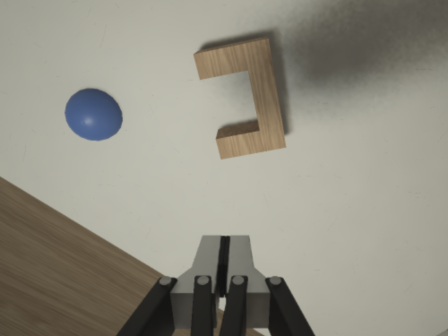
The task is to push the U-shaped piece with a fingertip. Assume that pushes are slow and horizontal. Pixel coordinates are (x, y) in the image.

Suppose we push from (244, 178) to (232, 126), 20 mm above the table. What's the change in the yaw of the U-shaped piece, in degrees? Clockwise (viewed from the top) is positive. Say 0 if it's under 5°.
16
